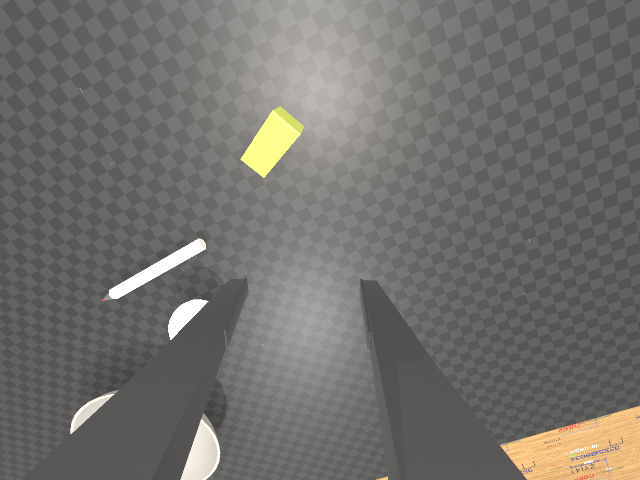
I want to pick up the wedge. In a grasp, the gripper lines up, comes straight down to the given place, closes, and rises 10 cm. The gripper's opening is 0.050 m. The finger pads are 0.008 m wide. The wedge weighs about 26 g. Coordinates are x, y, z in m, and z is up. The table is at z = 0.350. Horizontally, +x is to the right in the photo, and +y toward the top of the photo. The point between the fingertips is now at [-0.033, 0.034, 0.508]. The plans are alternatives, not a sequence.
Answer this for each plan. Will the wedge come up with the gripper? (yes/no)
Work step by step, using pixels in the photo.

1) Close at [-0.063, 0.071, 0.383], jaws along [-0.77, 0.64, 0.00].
Open fingertips: [244, 125] and [299, 170]
Their height above the table: 0.033 m
Way in: clear.
Between the pads: nothing. They close 0.004 m short of it.
Answer: no

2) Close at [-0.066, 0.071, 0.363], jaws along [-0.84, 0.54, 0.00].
Open fingertips: [243, 126] and [299, 162]
Their height above the table: 0.013 m
Way in: clear.
The fingers overlap it by 0.015 m from their tips.
Width at the pads: 0.024 m
Once gripped, the pads press on it about 5° from head-on.
Weight: about 26 g
Center of mass: [275, 138], 0.006 m horizontally from the middle of where it's gripped
The pads can hold that.
Answer: yes

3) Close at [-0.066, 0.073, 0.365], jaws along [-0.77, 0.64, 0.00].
Open fingertips: [245, 120] and [297, 163]
Their height above the table: 0.015 m
Way in: clear.
The fingers overlap it by 0.013 m from their tips.
Width at the pads: 0.023 m
Once gripped, the pads press on it head-on.
Weight: about 26 g
Center of mass: [275, 138], 0.005 m horizontally from the middle of where it's gripped
The pads can hold that.
Answer: yes

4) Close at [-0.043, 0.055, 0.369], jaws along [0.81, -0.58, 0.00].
Open fingertips: [274, 147] and [327, 185]
Their height above the table: 0.019 m
Way in: a finger hits the wedge at [274, 145].
Answer: no

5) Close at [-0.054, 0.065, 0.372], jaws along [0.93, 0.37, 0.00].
Open fingertips: [256, 166] and [316, 142]
Their height above the table: 0.022 m
Way in: clear.
The fingers overlap it by 0.006 m from their tips.
They meet a corner or a slope.
That's too steep for friction to hold.
Answer: no

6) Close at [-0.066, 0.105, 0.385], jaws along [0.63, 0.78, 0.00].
Open fingertips: [244, 128] and [286, 66]
Their height above the table: 0.035 m
Way in: clear.
Between the pads: nothing. They close 0.005 m to the side of it.
Answer: no
